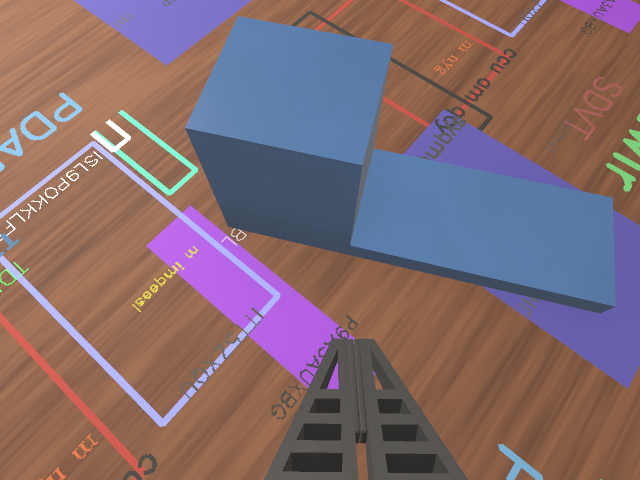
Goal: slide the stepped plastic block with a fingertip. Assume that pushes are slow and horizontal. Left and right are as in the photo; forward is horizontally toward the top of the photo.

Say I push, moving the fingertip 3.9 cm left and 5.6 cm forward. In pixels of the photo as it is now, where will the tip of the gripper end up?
[242, 190]

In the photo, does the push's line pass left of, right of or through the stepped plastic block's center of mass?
Left of it

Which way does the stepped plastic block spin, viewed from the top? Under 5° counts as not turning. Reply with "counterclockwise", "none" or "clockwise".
clockwise
